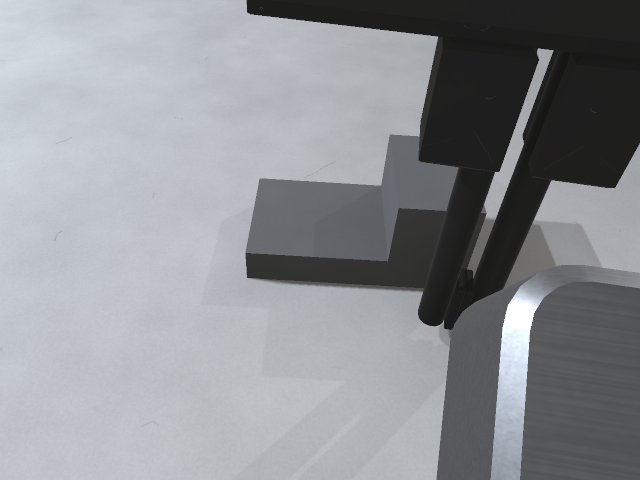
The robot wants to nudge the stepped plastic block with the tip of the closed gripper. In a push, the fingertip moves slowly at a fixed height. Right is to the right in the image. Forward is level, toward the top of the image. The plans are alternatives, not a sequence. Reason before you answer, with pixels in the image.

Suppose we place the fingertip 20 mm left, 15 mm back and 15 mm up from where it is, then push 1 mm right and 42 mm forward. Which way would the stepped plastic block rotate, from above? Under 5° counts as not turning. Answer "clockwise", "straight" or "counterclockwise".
Center of mass: [382, 218]
Path: [401, 324] to [389, 224]
The line of the push goes through the center of mass.
That leaves almost no lever to turn it.
Answer: straight

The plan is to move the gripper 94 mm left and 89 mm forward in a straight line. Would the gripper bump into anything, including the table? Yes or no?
Path of the gripper's tip: [451, 318] to [200, 148]
Height above the table: 7 mm to 7 mm
After 21 mm, a finger hits the stepped plastic block at [381, 269].
Answer: Yes

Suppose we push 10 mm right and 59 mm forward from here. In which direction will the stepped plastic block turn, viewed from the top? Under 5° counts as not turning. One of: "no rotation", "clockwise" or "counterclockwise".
Center of mass: [382, 218]
Path: [451, 318] to [449, 202]
Looking along the push, its line passes 26 mm right of the center of mass.
Pushing on the right turns it counterclockwise.
Answer: counterclockwise

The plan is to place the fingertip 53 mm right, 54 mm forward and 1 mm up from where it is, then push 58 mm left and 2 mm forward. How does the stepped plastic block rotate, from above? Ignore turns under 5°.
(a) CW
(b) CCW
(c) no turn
Center of mass: [382, 218]
Path: [559, 214] to [414, 205]
Looking along the push, its line passes 15 mm right of the center of mass.
Pushing on the right turns it counterclockwise.
Answer: b

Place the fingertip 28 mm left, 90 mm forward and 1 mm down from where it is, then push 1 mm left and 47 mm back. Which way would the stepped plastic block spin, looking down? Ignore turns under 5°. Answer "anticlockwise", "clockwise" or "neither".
Center of mass: [382, 218]
Path: [351, 155] to [353, 227]
Looking along the push, its line passes 10 mm right of the center of mass.
Pushing on the right turns it counterclockwise.
Answer: anticlockwise
